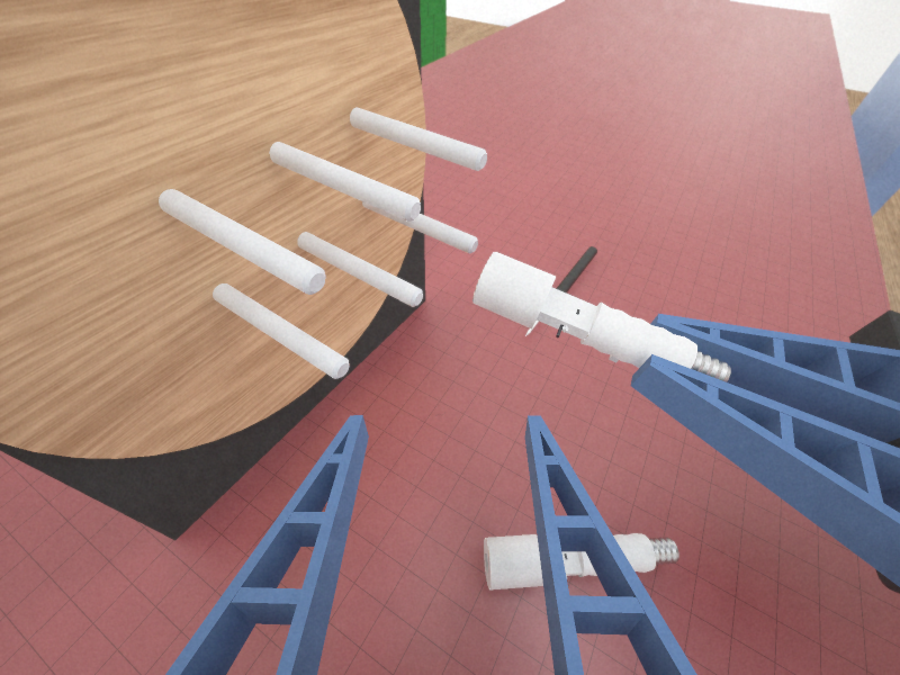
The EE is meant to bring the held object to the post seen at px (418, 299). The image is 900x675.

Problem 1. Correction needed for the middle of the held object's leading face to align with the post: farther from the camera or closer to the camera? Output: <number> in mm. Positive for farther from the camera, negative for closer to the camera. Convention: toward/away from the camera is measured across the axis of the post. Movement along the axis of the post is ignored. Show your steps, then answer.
Leading end at (483, 277), post at (418, 299)
Gap along the axis ≈ 13.9 mm
Pushed straight on, it lands at (447, 260)
Its miss has a component of 9.0 px farther from the camera
Scale that way ≈ 1.38 px/mm
Offset = 9.0 / 1.38 = 6.5 mm
Answer: -6.5
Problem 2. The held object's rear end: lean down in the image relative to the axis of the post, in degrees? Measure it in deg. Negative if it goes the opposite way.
-2
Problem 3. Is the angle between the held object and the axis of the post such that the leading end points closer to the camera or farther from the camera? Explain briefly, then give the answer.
If it were straight, the held object would be seen about 71° from end-on
It's seen about 82° from end-on
Its rear end leans 82 - 71 = 11° farther from the camera, so its leading end points closer to the camera
Answer: Closer
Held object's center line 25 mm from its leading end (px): (559, 309)
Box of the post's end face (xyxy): [414, 292, 422, 305]
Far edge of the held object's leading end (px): (486, 280)
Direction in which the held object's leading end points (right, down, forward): [-0.90, -0.41, 0.16]
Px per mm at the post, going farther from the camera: 1.4
